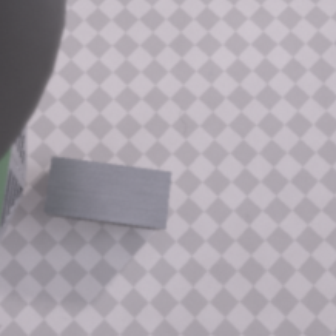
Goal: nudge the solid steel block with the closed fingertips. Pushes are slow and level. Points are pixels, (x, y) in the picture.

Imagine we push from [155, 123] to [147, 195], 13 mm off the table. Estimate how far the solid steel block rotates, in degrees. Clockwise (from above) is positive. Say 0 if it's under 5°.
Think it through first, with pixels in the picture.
In the picture, it goes mostly down.
The center of mass is at [106, 194].
The push's line passes right of the center of mass.
Pushing down, right of the center of mass, turns it clockwise.
Answer: 32
